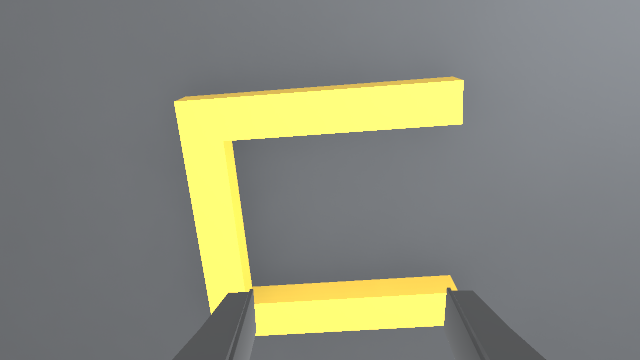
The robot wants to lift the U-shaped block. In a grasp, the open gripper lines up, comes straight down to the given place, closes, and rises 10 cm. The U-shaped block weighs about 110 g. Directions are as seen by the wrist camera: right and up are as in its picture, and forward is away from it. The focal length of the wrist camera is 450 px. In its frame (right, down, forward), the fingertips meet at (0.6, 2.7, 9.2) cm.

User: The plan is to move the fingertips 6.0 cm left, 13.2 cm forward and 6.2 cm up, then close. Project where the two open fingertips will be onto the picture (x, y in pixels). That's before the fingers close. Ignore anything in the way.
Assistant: (173, 110) and (251, 109)

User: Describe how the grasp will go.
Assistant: A finger hits the U-shaped block on the way in.

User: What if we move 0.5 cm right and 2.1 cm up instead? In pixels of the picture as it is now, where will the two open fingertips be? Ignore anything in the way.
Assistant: (278, 210) and (468, 207)
